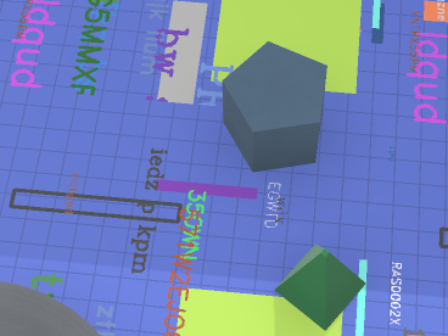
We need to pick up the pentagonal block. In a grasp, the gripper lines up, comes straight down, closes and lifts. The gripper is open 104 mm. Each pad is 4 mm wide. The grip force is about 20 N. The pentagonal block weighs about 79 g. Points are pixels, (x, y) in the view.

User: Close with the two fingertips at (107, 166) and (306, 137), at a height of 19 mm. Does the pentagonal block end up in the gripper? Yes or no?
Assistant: No
